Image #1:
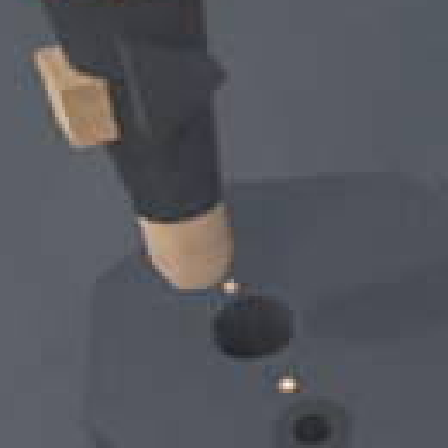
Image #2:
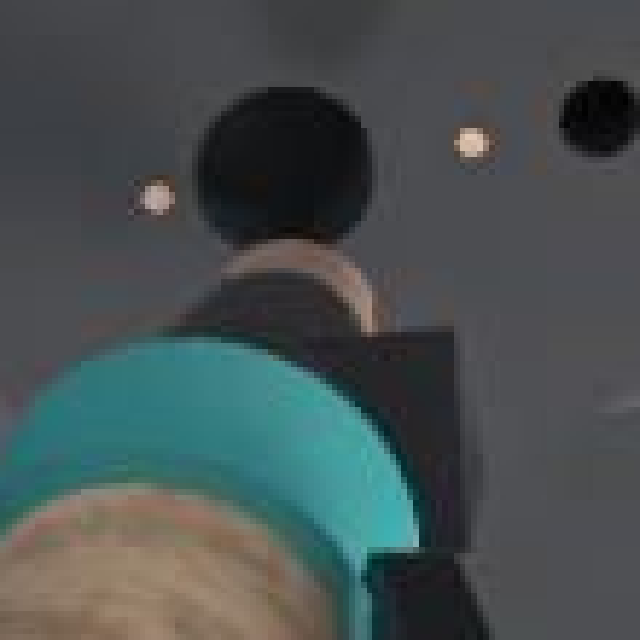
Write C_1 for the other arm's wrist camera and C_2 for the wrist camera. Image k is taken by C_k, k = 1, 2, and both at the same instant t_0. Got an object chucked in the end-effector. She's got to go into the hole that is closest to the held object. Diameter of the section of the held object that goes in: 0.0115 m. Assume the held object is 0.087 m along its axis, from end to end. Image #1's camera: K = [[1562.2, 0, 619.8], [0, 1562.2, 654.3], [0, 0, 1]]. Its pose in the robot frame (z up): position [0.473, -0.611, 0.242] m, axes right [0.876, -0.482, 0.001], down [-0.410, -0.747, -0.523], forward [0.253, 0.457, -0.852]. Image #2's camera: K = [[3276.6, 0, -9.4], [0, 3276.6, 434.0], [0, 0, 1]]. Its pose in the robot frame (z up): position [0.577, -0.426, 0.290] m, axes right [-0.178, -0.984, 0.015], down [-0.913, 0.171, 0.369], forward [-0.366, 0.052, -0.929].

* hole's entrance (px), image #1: (253, 327)
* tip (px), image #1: (198, 274)
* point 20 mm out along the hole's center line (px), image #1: (225, 228)
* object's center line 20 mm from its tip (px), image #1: (163, 145)
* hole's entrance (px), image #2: (285, 174)
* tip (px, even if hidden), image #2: (299, 305)
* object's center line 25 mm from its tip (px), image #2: (249, 425)
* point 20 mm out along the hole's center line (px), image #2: (314, 263)
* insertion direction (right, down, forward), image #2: [-0.02, -0.37, 0.93]
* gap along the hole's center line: 1.27 cm
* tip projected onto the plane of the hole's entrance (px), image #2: (281, 247)
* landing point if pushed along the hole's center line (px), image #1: (217, 335)
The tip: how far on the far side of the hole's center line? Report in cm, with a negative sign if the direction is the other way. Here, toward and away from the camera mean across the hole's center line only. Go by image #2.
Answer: +0.52
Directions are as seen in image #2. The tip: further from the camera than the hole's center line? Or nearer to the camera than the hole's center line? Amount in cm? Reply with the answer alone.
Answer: further, 0.52 cm
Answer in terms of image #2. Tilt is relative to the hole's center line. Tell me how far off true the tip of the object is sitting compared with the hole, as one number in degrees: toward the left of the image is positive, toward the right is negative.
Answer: -11.7°
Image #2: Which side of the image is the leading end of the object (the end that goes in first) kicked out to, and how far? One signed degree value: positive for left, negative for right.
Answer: -11.7°
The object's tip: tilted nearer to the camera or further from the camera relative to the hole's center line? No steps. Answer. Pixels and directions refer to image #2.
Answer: further
